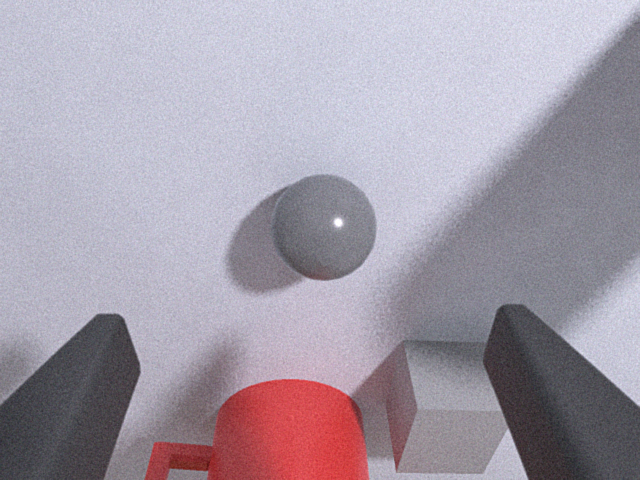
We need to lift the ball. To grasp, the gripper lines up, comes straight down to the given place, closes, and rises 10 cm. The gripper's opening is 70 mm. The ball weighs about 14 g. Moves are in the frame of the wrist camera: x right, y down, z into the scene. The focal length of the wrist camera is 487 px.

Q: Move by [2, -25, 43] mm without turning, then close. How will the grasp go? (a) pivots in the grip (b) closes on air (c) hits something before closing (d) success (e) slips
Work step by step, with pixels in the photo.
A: Open fingertips: [198, 223] and [444, 218]
Their height above the table: 37 mm
Way in: clear.
Between the pads: nothing. They close 3 mm short of it.
Answer: b
